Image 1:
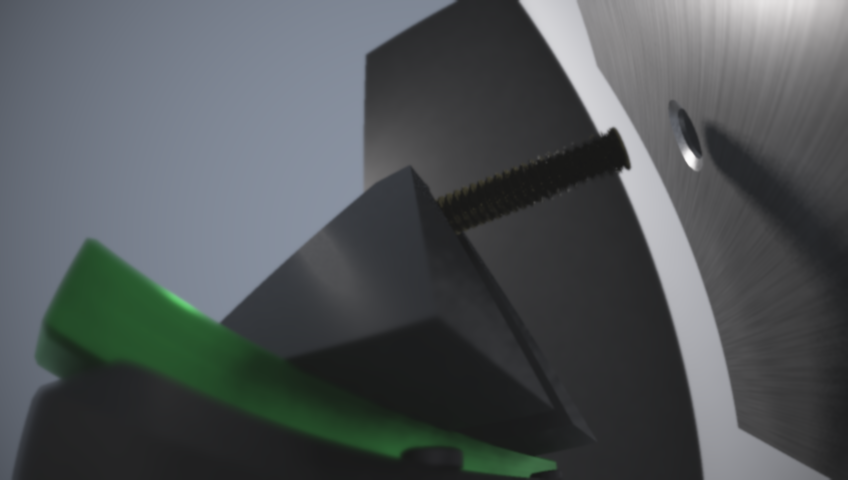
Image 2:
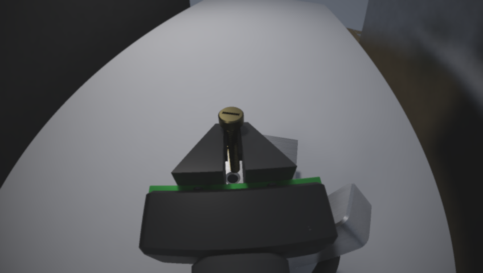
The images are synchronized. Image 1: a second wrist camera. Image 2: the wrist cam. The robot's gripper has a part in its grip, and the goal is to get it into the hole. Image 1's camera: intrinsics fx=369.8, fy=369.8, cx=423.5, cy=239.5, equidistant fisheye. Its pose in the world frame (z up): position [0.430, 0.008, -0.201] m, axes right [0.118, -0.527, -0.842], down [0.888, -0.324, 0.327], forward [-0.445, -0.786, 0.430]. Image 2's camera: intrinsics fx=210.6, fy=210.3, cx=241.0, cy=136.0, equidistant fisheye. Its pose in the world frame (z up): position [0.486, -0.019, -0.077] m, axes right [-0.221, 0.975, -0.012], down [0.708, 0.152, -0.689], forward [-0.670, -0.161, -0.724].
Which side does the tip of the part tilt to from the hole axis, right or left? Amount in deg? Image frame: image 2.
1° right
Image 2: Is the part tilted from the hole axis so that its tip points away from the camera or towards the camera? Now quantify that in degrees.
1° towards
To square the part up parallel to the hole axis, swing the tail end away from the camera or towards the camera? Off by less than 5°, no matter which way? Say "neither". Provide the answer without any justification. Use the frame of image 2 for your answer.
neither
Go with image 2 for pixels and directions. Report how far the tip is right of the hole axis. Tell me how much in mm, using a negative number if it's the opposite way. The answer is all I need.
2.4
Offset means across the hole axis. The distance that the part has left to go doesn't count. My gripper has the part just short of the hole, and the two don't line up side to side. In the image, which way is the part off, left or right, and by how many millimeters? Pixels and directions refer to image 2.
Right, 2.4 mm
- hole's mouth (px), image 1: [685, 135]
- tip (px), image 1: [623, 147]
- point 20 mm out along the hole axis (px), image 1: [582, 175]
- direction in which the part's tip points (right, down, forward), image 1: [0.84, -0.31, -0.45]
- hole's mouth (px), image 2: [232, 177]
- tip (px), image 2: [235, 169]
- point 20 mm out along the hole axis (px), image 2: [231, 163]
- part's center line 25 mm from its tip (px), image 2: [233, 147]
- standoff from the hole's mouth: 11.8 mm
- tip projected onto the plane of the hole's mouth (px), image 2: [235, 177]
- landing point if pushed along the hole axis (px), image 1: [683, 124]
